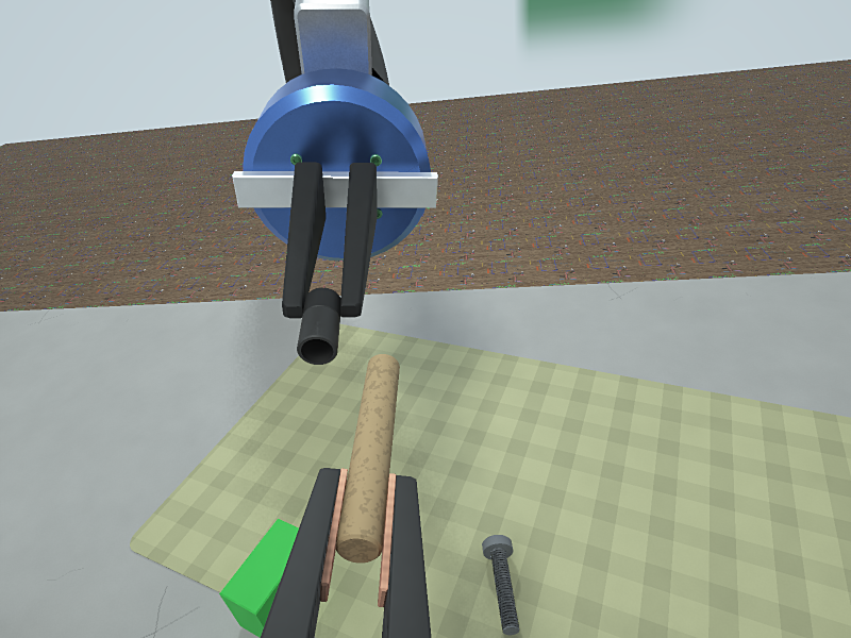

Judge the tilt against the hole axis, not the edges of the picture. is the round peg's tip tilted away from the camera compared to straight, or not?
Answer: yes

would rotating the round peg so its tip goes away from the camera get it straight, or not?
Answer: no

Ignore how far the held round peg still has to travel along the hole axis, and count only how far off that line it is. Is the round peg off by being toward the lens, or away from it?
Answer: Toward the lens, 3 mm.

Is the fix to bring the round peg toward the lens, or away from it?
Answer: Away from the lens, 3 mm.

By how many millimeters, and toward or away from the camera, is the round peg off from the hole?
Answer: 3 mm toward the camera.

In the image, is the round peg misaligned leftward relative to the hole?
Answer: No

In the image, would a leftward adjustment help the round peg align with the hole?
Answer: Yes

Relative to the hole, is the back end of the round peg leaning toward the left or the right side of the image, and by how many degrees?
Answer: Toward the left side, 6 degrees

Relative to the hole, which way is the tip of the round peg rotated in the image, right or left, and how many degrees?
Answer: Right, 6 degrees
